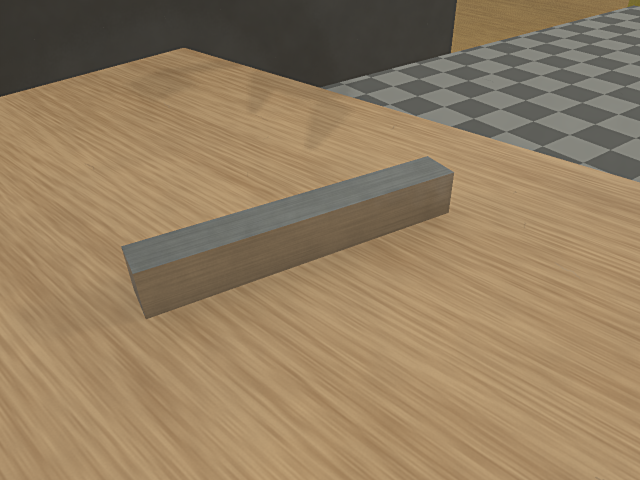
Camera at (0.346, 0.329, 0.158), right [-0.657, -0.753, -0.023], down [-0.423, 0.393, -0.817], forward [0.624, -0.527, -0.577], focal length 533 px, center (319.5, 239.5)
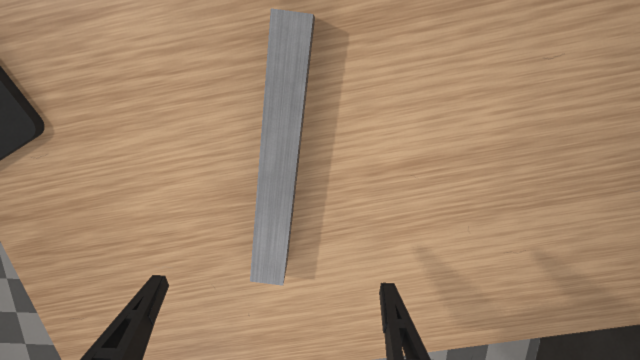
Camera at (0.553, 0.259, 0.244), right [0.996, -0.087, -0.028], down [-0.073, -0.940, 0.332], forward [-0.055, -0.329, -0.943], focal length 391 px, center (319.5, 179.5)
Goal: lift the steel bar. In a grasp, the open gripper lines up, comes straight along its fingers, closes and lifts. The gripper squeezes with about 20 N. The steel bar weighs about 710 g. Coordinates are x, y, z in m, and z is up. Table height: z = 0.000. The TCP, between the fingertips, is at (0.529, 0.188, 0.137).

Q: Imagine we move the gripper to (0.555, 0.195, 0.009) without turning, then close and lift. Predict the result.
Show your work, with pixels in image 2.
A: Open fingertips: (288, 149) and (398, 152)
Their height above the table: 0.009 m
Way in: a finger hits the steel bar at (284, 170).
Answer: A finger hits the steel bar on the way in.
